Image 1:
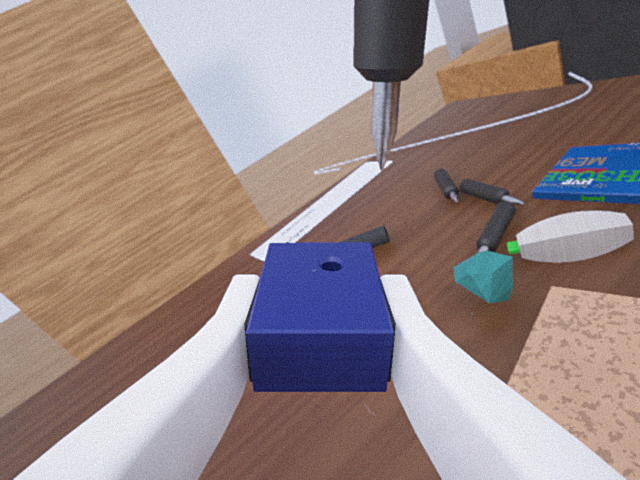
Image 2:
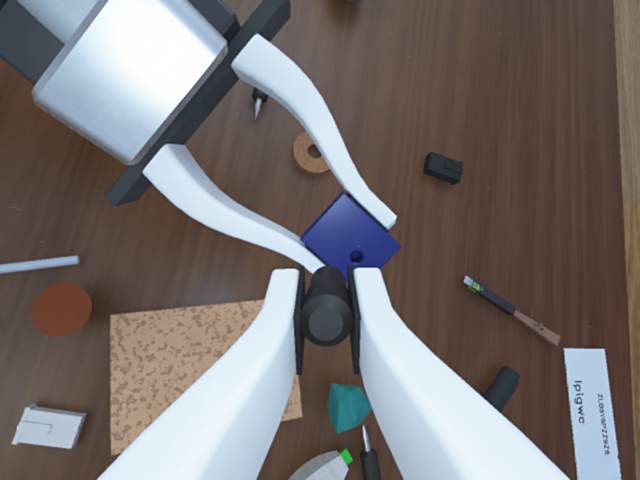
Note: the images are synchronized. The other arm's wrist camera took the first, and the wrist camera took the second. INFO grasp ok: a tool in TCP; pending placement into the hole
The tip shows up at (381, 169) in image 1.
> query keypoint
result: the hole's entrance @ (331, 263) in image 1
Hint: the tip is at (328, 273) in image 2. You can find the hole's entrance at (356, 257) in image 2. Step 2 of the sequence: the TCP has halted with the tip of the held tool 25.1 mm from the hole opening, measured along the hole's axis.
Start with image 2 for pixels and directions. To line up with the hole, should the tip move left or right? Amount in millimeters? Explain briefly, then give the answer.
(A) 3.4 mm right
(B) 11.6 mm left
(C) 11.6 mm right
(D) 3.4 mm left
Tip at (328, 273), hole at (356, 257)
Gap along the axis ≈ 25.1 mm
Pushed straight in, it lands at (328, 258)
Its miss has a component of 28.3 px left
Scale that way ≈ 2.43 px/mm
Offset = 28.3 / 2.43 = 11.6 mm
Answer: C
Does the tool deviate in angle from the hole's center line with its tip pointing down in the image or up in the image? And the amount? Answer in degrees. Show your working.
Tip at (328, 273)
50 mm back along its center line: (326, 317)
If it were straight, that would be at (329, 331)
The difference has a component of 13.9 px up in the image
At about 4.68 px/mm, that's 13.9 / 4.68 = 3.0 mm
Its rear end leans asin(3.0 / 50) = 3° that way, so its tip points down in the image
Answer: down, 3°
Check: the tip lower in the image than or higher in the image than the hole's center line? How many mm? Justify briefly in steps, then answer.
Tip at (328, 273), hole at (356, 257)
Gap along the axis ≈ 25.1 mm
Pushed straight in, it lands at (328, 258)
Its miss has a component of 1.1 px down in the image
Scale that way ≈ 2.38 px/mm
Offset = 1.1 / 2.38 = 0.5 mm
Answer: lower, 0.5 mm
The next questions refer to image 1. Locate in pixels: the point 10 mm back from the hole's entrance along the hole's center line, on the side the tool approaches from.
(332, 225)
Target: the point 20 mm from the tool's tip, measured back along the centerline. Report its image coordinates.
(388, 40)
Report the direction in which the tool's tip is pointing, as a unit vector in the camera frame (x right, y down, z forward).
[0.04, 0.85, 0.52]
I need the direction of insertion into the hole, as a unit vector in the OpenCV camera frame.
[0.00, 0.88, 0.48]
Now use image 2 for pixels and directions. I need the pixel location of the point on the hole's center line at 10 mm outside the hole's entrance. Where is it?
(358, 262)
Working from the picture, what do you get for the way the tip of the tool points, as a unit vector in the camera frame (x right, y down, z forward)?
[0.03, -0.09, 1.00]
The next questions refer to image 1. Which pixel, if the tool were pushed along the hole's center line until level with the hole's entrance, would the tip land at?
(371, 284)
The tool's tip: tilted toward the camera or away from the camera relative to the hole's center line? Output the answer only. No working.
away
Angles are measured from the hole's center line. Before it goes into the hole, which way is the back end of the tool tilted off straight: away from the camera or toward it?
The back end is tilted 3° toward the camera.
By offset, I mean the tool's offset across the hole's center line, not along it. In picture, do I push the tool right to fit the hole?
No
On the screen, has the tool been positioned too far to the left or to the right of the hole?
It has been positioned too far to the right.
